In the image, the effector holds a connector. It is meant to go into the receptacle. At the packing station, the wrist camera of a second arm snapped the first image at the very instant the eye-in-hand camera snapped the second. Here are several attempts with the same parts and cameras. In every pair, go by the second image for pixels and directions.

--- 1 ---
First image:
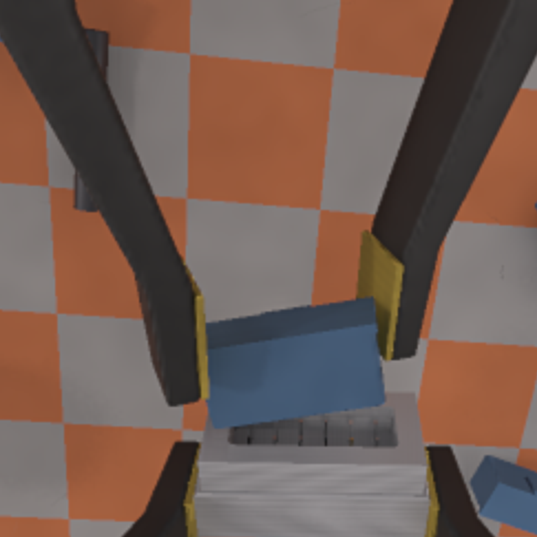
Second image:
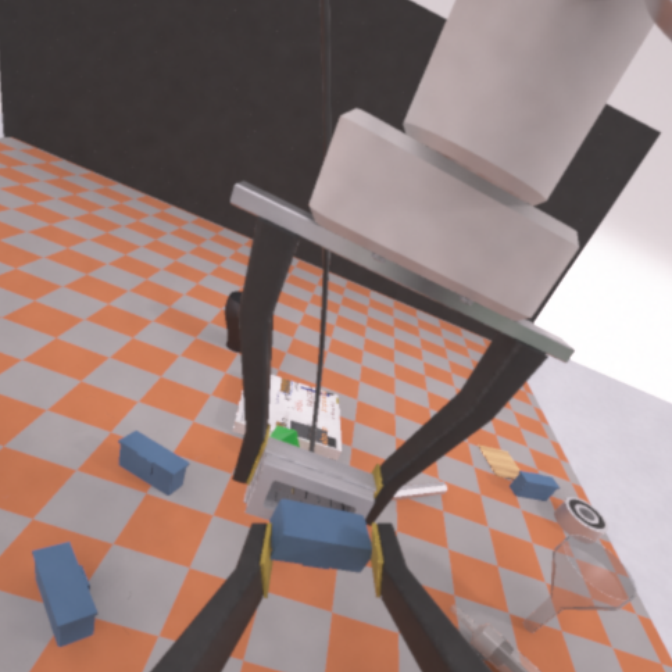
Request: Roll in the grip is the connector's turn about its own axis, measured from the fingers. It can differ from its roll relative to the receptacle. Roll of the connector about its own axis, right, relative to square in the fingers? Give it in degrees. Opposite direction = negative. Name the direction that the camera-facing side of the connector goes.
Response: 25
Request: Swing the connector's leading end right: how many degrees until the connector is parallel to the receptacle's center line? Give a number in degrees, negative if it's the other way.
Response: 7
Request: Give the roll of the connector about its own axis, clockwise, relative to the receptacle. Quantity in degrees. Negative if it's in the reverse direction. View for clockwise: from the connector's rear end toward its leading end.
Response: 1
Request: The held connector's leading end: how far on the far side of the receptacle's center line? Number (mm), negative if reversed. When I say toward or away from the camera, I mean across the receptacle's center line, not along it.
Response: 0.5
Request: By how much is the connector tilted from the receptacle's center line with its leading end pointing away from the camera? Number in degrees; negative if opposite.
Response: -13
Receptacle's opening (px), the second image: (309, 507)
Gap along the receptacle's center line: 7.6 mm

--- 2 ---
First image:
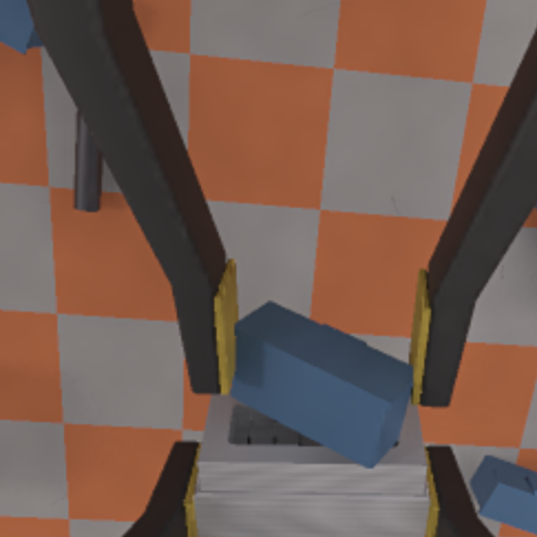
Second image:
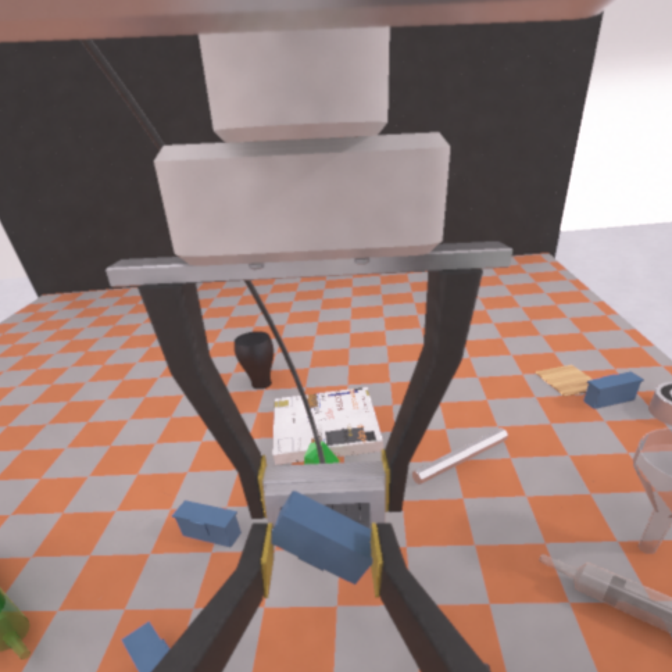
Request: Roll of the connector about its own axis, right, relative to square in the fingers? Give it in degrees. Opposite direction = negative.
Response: 28
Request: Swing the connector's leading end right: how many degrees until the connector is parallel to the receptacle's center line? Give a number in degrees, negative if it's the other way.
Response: -7
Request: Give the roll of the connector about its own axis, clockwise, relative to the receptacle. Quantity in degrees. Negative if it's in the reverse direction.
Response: 32
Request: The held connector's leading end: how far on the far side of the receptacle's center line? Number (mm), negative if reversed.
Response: 0.0
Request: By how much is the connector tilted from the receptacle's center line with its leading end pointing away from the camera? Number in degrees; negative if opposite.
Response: -1
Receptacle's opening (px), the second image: (326, 518)
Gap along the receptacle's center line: 2.5 mm

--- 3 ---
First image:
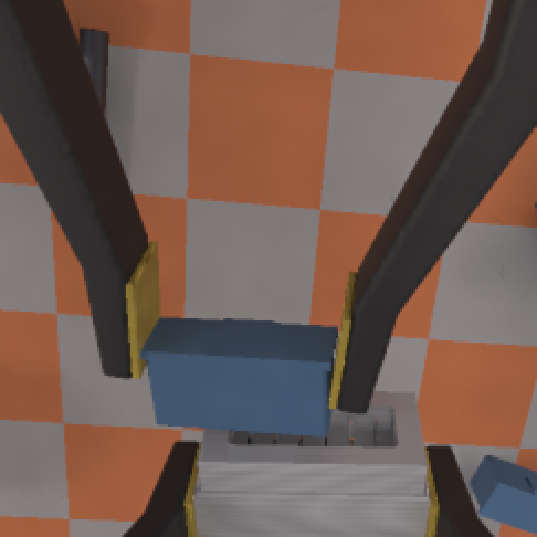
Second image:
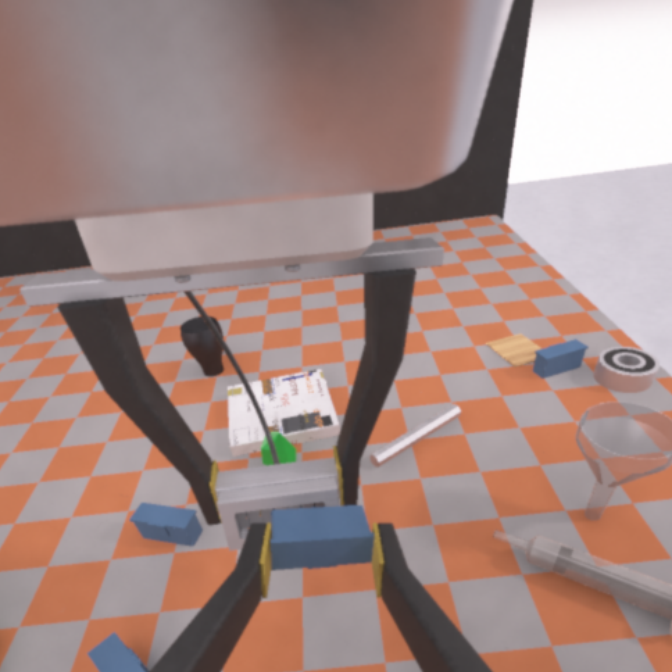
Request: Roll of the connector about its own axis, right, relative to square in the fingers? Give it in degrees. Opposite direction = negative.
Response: 2
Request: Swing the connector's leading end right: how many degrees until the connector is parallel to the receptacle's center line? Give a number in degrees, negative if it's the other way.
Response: 2
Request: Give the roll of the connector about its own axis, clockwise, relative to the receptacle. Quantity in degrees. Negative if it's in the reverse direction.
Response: 7
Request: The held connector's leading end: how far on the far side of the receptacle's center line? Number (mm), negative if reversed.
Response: -2.6
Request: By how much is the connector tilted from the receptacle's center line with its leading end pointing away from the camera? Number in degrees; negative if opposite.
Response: -3
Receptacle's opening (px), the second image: (281, 520)
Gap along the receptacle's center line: 5.0 mm

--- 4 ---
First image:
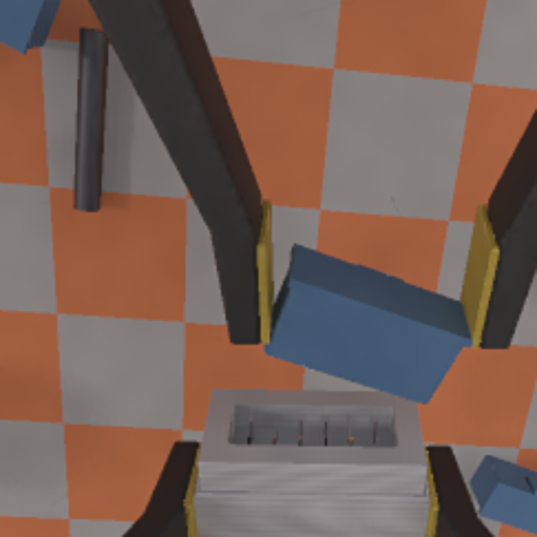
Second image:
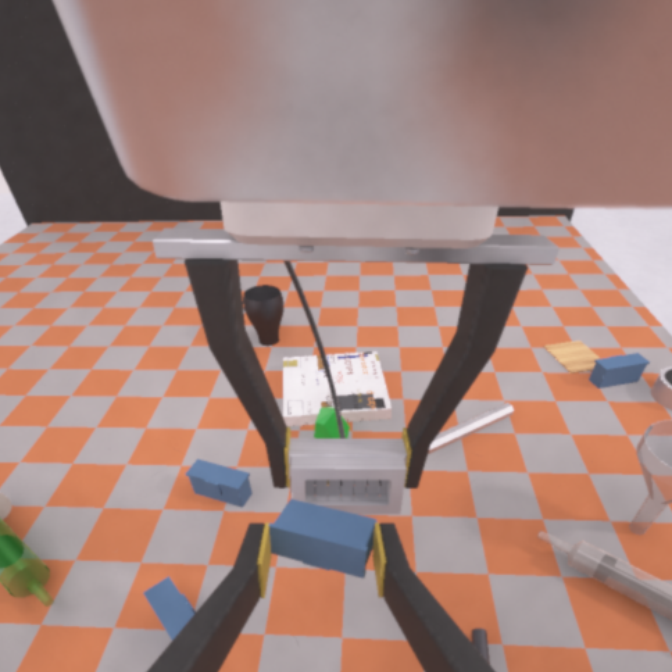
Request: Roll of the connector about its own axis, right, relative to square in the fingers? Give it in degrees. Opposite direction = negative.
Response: 0
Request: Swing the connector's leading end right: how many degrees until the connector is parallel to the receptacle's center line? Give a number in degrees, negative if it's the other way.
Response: -20
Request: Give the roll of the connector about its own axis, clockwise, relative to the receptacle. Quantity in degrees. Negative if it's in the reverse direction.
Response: 0
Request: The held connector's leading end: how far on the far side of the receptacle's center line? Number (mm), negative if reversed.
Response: 2.0
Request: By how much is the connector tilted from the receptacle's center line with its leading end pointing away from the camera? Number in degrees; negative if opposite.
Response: 2
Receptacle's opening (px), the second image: (347, 492)
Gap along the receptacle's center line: 16.8 mm

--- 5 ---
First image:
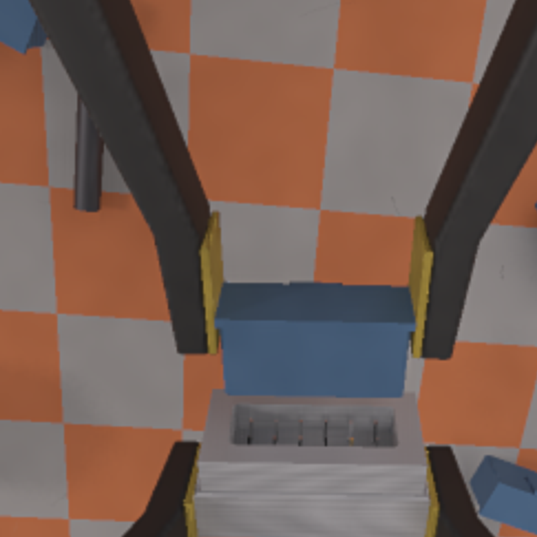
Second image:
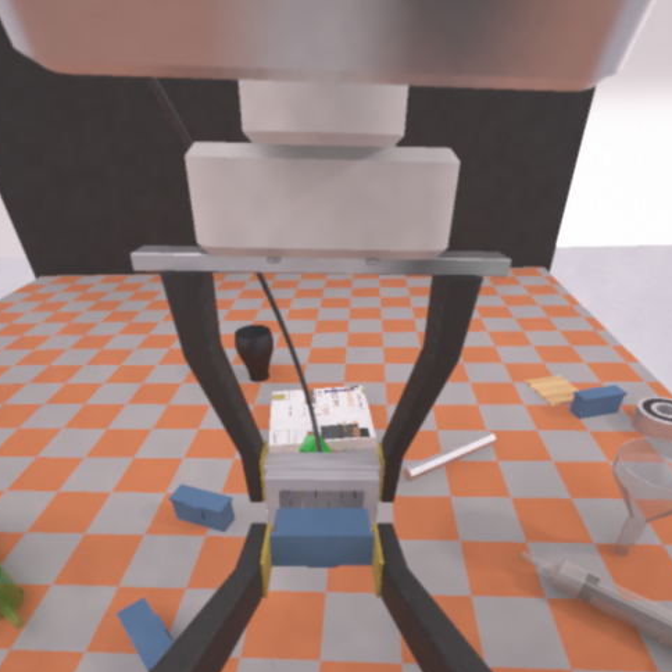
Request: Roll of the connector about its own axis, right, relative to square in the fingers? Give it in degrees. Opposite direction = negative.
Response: 0
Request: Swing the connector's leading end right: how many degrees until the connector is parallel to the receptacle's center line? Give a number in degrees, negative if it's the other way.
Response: 0
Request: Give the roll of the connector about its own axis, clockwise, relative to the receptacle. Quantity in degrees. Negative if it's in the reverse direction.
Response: 0
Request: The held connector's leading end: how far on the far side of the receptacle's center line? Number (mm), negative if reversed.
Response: 0.0
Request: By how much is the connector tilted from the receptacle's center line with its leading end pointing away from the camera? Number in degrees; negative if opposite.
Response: 0
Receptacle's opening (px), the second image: (322, 504)
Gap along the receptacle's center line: 14.0 mm

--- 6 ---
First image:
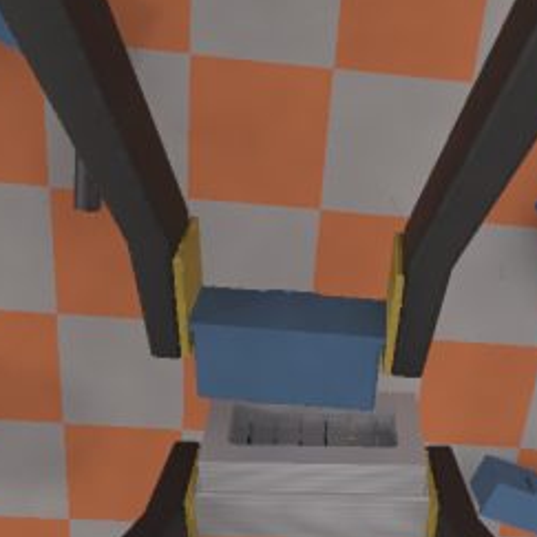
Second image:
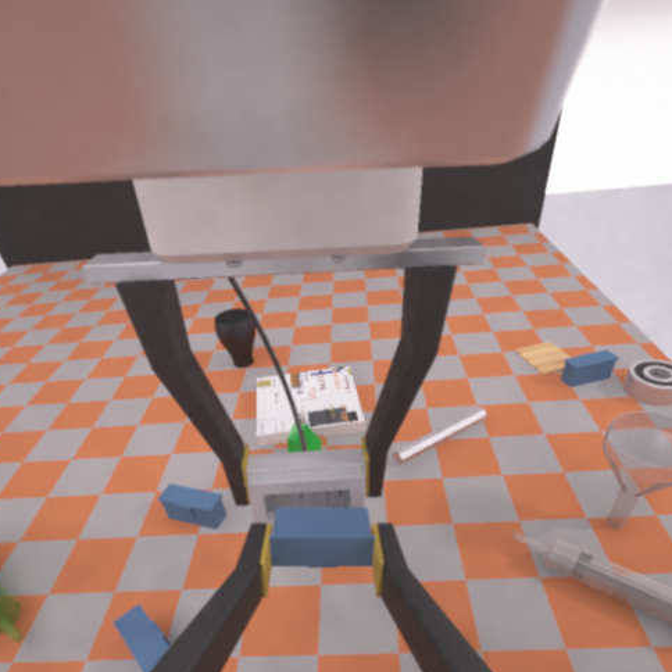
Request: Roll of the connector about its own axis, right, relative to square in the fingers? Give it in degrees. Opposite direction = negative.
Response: 0
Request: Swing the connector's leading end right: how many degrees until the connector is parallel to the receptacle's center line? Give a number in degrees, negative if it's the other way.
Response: -2
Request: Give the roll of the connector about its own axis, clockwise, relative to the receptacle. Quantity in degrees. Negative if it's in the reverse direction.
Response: 3
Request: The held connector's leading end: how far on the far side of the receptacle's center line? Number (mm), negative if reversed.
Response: -0.4
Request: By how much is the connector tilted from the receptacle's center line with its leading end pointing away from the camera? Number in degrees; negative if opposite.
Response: 0
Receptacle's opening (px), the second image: (308, 505)
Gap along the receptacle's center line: 11.9 mm
